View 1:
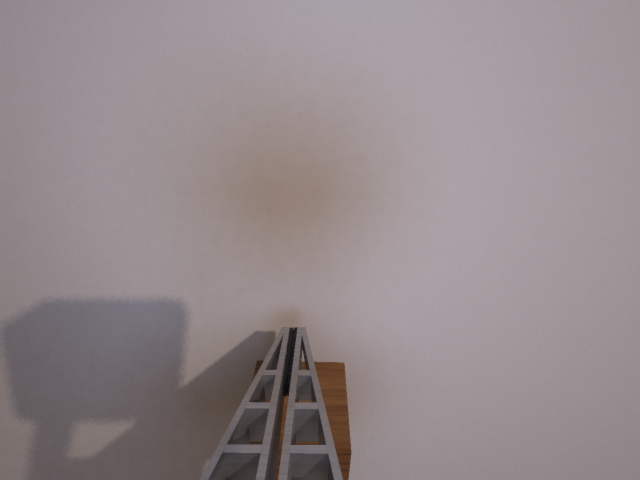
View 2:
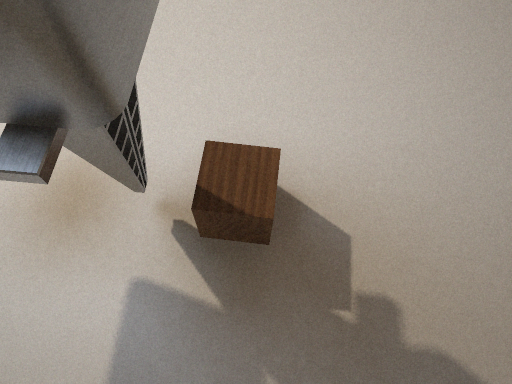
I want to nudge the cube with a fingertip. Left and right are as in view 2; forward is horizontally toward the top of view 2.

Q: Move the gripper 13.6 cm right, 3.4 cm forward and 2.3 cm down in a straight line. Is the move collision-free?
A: No
